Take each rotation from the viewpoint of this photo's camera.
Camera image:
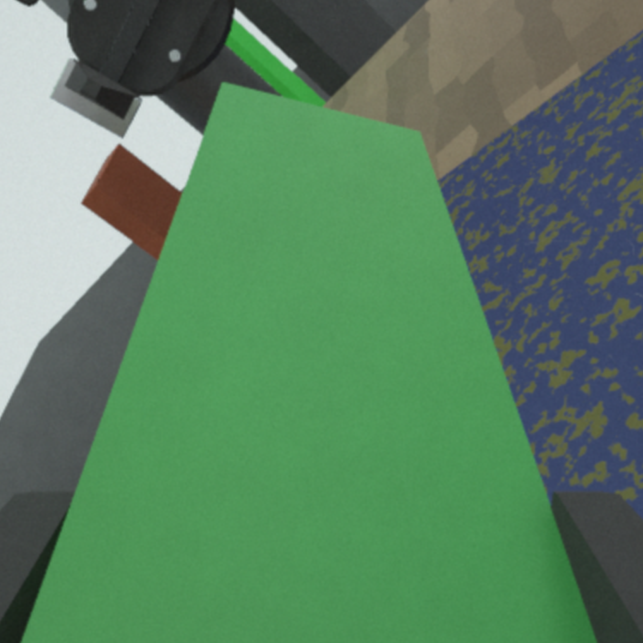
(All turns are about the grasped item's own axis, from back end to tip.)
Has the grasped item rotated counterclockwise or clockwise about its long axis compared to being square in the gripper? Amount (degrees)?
clockwise, 14°
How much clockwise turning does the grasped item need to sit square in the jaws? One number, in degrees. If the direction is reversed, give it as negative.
-14
